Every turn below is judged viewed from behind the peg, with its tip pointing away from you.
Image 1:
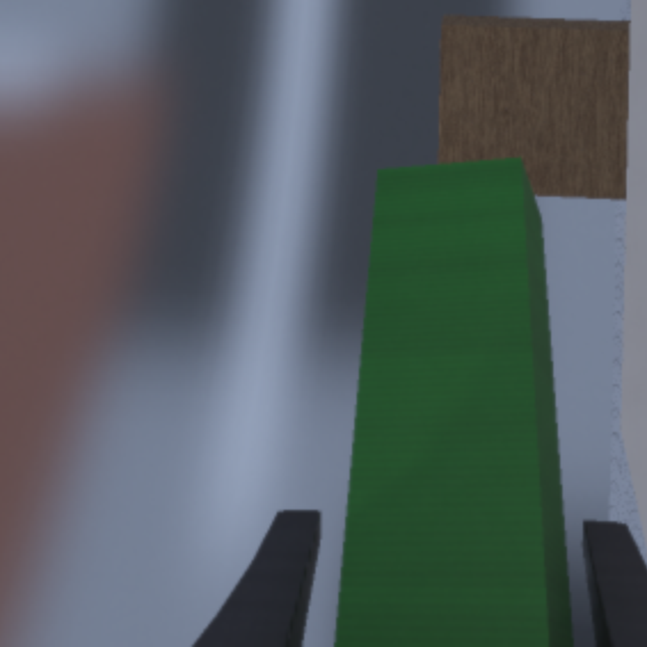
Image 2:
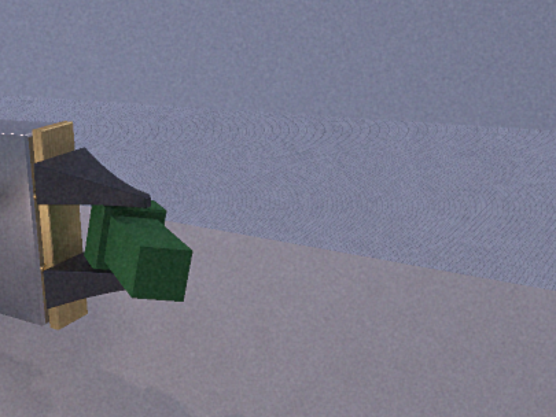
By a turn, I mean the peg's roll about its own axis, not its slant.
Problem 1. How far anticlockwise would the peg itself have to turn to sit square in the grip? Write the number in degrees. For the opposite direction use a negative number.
-13

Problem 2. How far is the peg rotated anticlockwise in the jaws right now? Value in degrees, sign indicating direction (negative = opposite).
13

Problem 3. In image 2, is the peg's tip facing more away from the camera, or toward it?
toward

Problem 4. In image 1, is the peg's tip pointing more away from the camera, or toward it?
away
